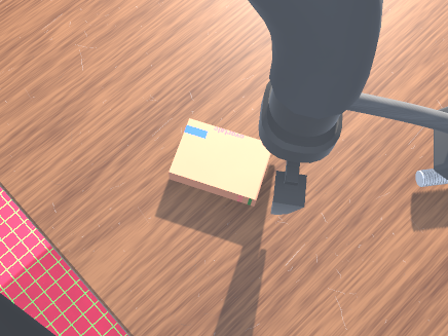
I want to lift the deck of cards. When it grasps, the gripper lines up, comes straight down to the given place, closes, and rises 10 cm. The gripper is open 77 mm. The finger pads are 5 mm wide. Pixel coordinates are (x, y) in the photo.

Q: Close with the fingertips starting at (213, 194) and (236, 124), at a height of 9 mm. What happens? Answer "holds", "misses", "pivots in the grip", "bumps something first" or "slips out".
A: holds
